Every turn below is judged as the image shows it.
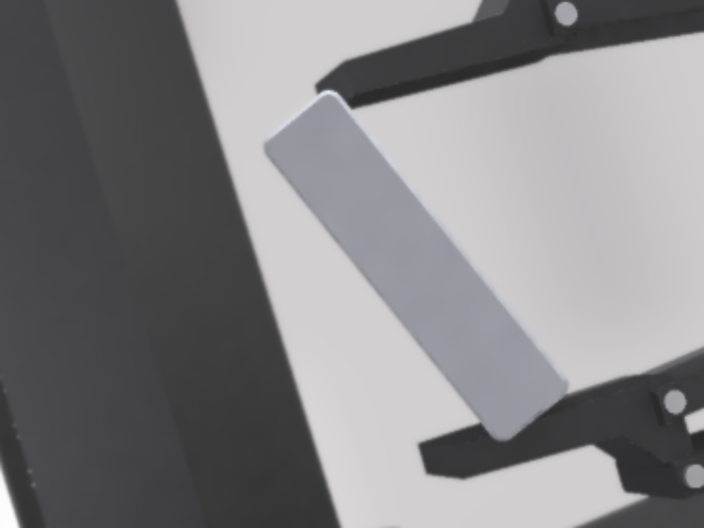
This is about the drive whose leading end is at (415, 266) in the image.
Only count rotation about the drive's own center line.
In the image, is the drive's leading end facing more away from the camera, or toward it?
Toward
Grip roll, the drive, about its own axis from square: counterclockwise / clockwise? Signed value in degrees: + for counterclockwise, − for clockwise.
23
